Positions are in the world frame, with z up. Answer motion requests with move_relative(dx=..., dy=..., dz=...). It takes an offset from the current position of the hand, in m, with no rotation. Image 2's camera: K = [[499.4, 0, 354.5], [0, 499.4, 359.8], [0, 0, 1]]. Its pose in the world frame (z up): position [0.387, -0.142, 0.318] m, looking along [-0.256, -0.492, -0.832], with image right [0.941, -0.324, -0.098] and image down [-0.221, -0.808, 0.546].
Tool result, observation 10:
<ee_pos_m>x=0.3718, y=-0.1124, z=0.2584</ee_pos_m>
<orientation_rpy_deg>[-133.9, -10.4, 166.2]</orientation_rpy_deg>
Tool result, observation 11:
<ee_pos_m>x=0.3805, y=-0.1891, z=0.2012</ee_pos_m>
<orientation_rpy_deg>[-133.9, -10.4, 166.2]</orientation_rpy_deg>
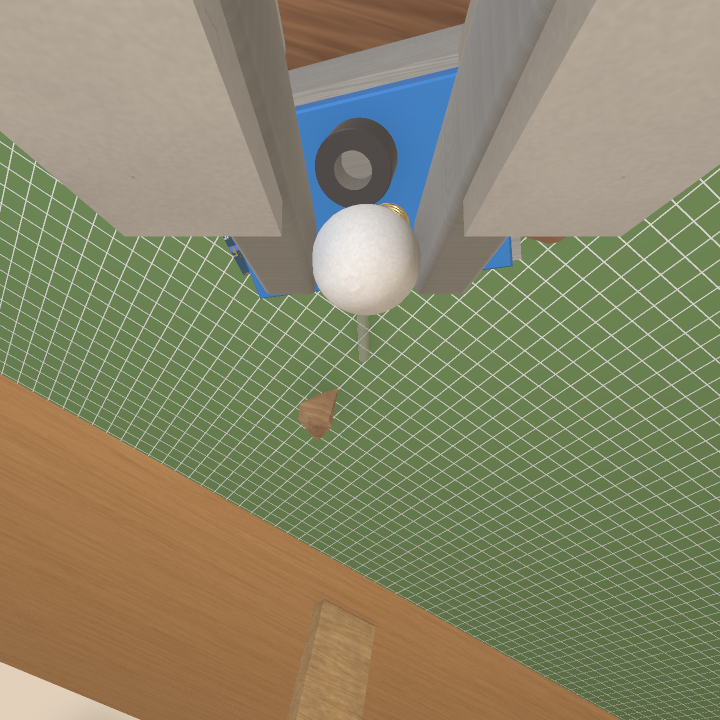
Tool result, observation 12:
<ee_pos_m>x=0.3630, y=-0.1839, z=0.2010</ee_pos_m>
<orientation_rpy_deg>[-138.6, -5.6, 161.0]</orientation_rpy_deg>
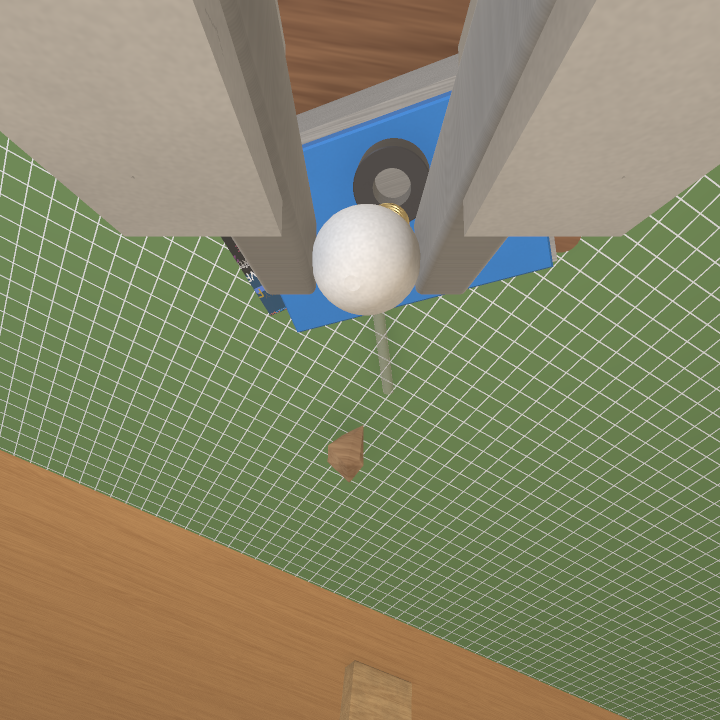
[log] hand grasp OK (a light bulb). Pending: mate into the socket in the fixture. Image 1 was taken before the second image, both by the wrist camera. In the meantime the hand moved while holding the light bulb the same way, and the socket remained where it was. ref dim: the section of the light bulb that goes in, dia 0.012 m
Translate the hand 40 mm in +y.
move_relative(dx=0.0000, dy=0.0400, dz=0.0000)
